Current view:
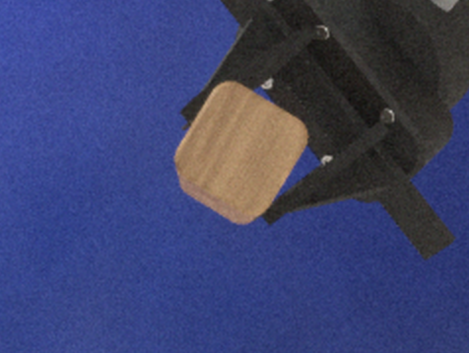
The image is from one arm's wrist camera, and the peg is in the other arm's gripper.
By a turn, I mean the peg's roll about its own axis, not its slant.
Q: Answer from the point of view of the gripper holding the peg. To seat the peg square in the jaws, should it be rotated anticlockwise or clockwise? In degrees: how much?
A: anticlockwise, 20°
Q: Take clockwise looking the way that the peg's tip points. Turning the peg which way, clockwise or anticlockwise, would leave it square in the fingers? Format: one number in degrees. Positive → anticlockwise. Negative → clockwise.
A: +20
